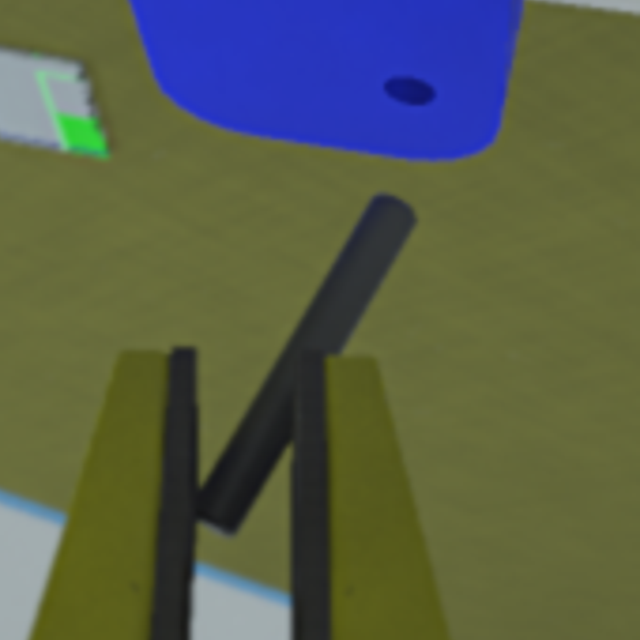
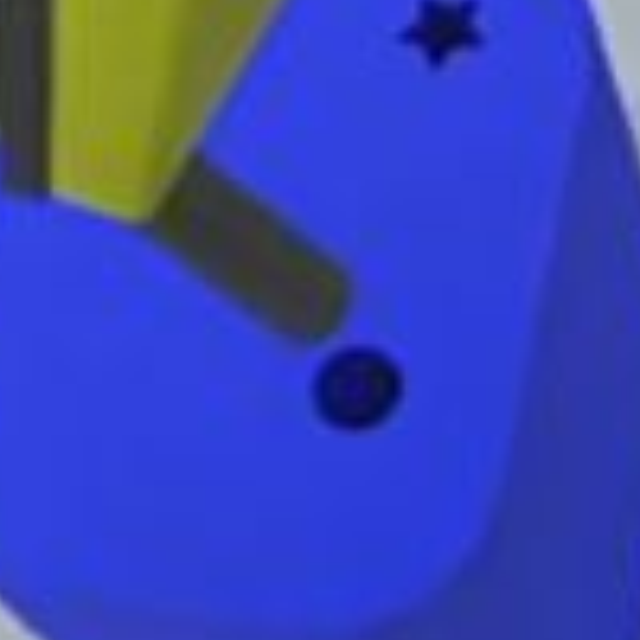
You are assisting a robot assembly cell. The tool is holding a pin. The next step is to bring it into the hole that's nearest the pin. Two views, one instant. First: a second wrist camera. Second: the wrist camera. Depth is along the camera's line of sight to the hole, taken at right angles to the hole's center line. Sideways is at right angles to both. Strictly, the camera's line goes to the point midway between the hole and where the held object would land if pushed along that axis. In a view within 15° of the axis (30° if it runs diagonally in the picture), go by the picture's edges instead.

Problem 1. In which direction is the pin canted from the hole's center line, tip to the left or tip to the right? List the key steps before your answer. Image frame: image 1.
Tip at (397, 206)
30 mm back along its center line: (221, 507)
If it were straight, that would be at (324, 542)
The difference has a component of 109.3 px to the left
At about 12.53 px/mm, that's 109.3 / 12.53 = 8.7 mm
Its back end leans asin(8.7 / 30) = 17° that way, so its tip points to the right
=> Right
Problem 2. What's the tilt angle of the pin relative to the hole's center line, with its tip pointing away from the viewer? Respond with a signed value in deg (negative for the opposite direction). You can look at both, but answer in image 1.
-4
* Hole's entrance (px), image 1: (409, 91)
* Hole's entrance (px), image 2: (356, 387)
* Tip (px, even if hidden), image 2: (316, 306)
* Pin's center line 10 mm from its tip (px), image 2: (195, 213)
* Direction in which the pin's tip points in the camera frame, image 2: [0.61, 0.45, 0.65]
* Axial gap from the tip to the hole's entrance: 11.0 mm
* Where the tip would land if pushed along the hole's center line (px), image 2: (373, 400)
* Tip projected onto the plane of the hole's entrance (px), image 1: (420, 95)
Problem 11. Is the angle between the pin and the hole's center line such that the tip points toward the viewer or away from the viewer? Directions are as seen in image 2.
Toward
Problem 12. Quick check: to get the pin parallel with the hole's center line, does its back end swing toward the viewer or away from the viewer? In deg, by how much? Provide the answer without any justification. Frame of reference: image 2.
10 degrees toward
